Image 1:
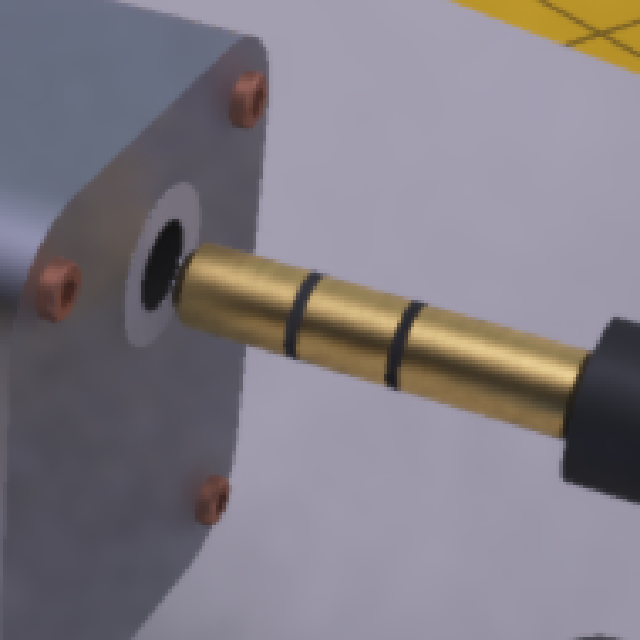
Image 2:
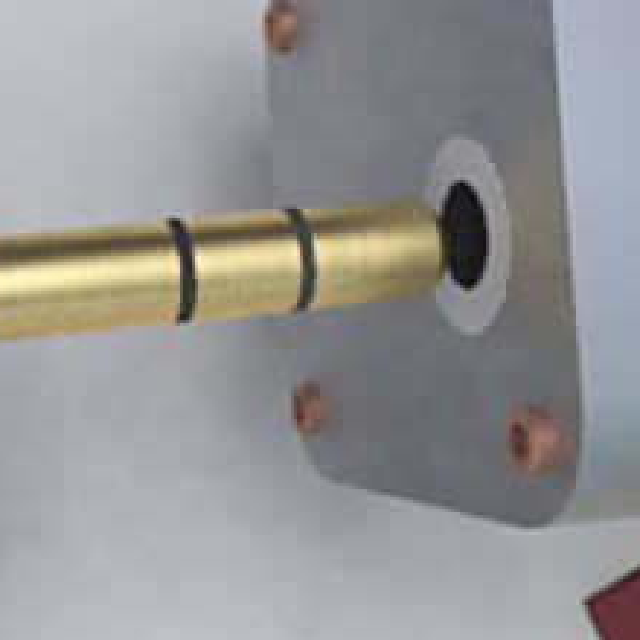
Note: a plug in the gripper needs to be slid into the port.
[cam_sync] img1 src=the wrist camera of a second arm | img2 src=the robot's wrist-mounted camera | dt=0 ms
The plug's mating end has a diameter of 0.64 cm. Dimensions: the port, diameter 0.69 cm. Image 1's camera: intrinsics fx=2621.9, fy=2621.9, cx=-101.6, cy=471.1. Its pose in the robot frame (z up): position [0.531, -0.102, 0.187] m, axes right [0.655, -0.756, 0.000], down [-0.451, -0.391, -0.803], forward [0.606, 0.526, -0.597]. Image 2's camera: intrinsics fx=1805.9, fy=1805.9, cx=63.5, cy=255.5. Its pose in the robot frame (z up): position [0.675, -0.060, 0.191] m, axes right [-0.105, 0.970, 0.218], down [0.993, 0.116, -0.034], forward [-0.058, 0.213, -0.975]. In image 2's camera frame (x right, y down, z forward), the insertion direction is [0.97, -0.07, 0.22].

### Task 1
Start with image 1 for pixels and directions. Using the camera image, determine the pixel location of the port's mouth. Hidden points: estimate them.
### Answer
[162, 265]
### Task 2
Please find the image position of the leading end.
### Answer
[185, 280]
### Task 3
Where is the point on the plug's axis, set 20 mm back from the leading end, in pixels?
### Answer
[449, 358]
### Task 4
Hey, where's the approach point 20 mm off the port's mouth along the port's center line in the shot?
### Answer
[424, 343]
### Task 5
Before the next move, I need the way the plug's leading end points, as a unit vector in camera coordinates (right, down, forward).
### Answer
[-0.87, -0.30, 0.39]
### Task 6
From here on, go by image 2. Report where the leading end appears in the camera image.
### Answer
[433, 246]
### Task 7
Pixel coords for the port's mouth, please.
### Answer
[464, 235]
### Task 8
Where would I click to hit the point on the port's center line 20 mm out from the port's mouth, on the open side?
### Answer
[156, 256]
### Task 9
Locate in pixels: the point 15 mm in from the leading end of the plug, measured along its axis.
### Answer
[205, 268]
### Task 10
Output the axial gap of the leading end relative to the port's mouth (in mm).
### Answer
1.6
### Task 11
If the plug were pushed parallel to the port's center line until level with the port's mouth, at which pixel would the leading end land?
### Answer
[457, 244]
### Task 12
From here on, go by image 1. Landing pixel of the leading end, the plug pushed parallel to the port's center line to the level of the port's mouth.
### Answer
[164, 274]
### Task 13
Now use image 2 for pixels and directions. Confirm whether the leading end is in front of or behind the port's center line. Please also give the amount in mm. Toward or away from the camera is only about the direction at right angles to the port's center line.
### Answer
1.1 mm behind
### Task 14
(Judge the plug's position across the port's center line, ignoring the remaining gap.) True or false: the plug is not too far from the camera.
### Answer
False
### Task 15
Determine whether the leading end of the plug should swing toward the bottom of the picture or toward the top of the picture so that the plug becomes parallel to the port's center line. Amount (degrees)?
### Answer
1° down
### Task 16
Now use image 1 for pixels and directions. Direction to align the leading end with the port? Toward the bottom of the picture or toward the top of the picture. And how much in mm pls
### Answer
0.6 mm up
